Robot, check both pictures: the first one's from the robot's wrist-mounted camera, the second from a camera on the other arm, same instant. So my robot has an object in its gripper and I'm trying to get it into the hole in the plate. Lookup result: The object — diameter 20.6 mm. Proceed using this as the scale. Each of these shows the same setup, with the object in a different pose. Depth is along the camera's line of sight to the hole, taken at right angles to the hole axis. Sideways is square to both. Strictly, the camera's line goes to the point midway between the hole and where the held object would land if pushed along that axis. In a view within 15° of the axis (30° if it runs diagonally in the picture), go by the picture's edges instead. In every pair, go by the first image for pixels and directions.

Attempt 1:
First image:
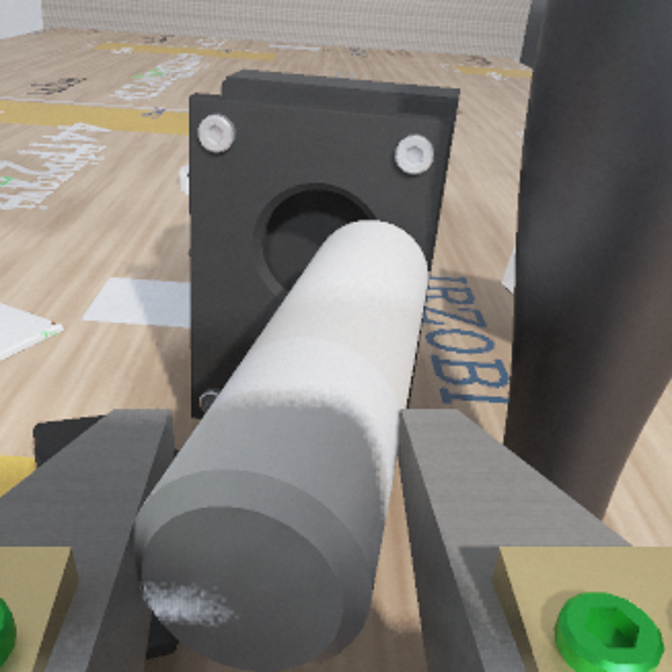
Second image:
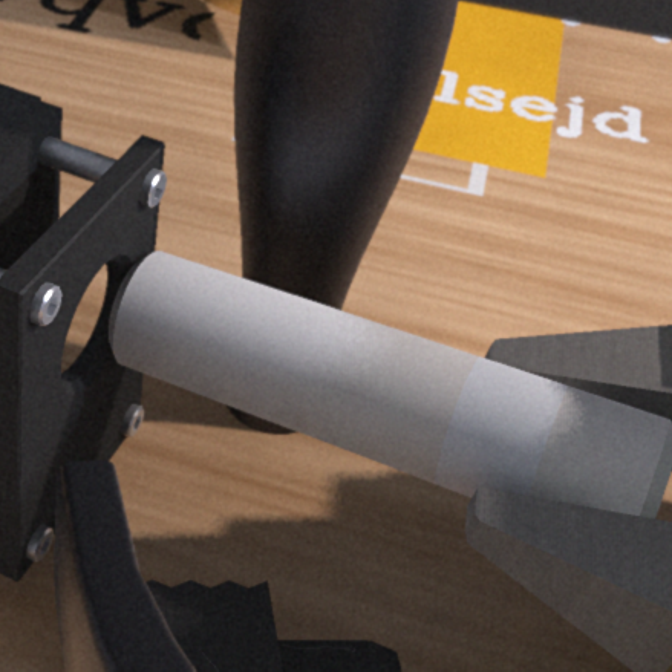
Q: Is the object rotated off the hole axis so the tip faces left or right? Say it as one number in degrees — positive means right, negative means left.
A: 1.4

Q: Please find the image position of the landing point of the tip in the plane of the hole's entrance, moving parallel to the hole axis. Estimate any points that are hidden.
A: (371, 272)

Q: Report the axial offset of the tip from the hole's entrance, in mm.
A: 0.9 mm

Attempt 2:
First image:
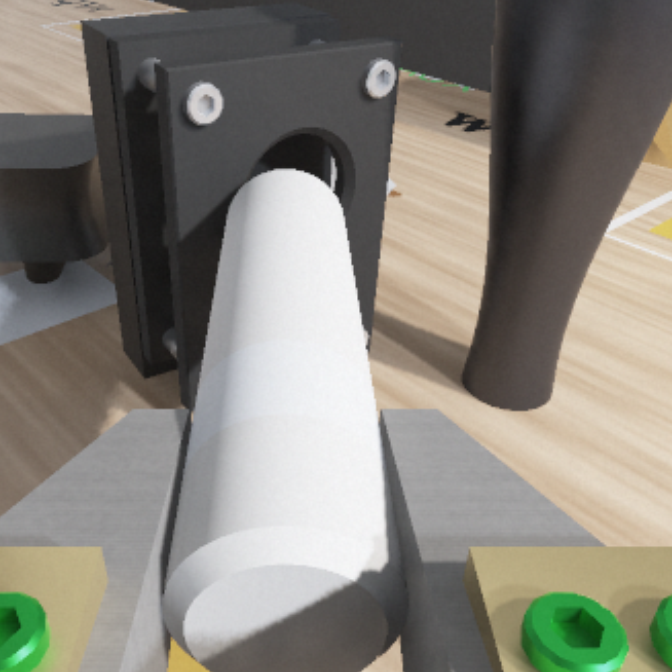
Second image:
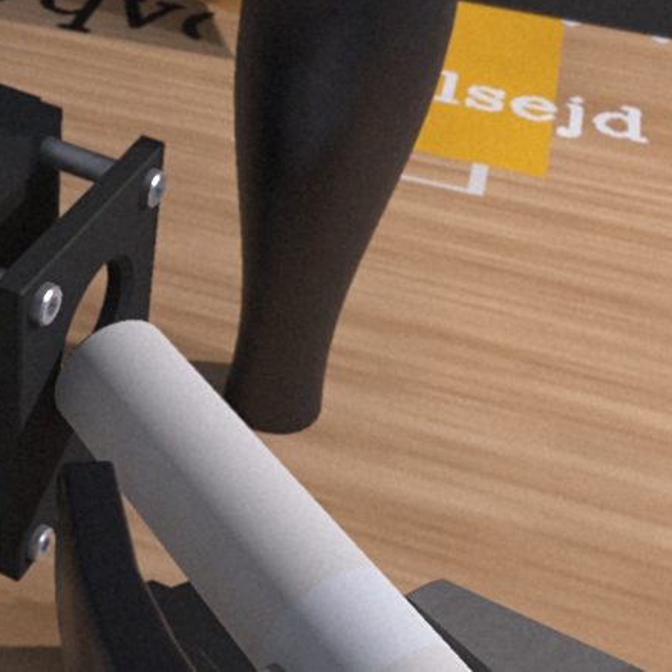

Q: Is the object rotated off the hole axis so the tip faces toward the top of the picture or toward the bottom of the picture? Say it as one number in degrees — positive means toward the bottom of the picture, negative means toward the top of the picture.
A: -17.5

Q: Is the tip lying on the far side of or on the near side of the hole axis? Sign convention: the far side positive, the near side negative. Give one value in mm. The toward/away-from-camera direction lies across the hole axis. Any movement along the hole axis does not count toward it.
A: -3.1

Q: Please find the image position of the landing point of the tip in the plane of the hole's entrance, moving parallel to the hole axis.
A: (272, 213)

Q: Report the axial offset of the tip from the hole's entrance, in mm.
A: 4.4 mm

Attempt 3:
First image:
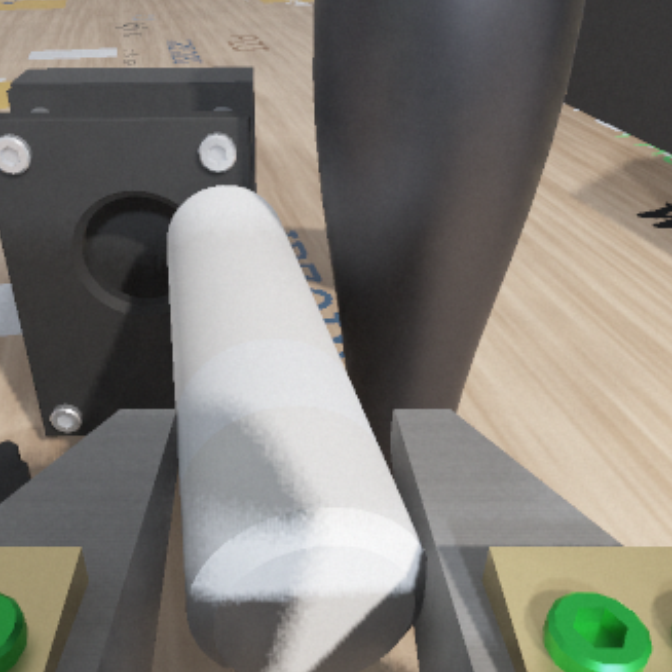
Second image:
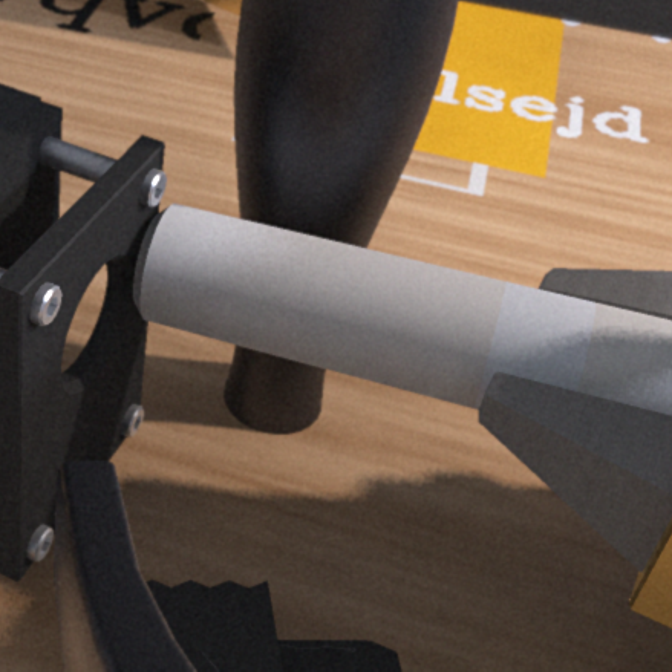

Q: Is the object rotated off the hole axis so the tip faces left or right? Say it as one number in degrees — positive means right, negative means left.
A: -6.4

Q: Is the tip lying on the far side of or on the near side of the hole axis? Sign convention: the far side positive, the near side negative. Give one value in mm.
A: -7.7

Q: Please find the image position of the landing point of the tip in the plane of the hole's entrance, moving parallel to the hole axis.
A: (225, 236)

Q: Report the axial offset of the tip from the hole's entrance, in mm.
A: 1.2 mm

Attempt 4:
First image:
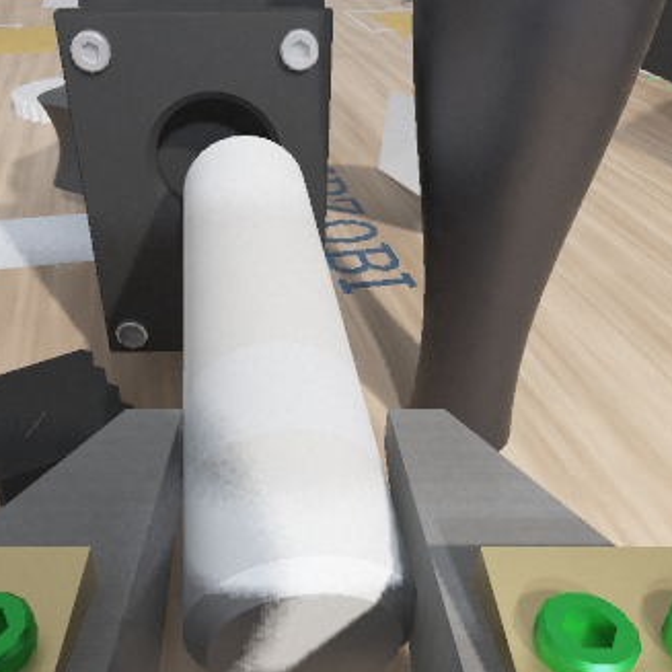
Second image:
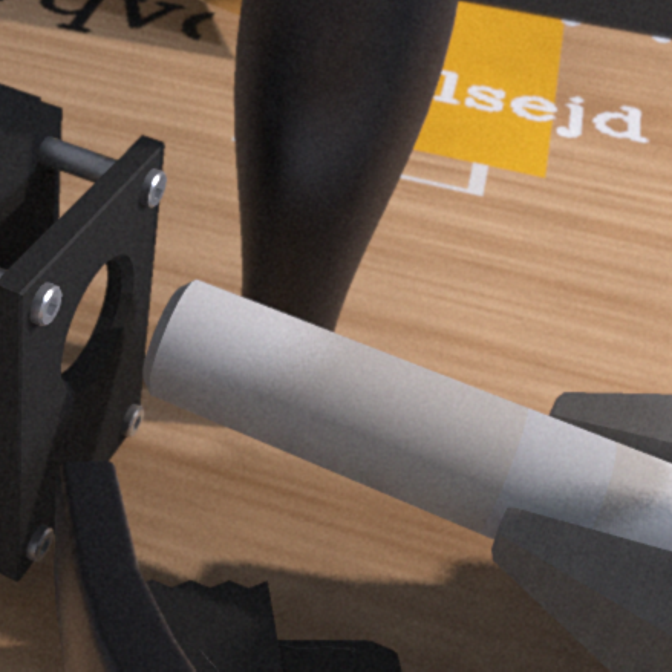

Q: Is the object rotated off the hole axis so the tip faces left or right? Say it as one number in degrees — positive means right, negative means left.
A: -4.6

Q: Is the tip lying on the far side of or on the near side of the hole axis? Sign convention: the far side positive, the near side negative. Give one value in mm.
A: 0.8

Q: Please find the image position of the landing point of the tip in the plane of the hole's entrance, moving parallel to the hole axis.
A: (244, 169)

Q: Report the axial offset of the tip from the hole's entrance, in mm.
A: 9.4 mm
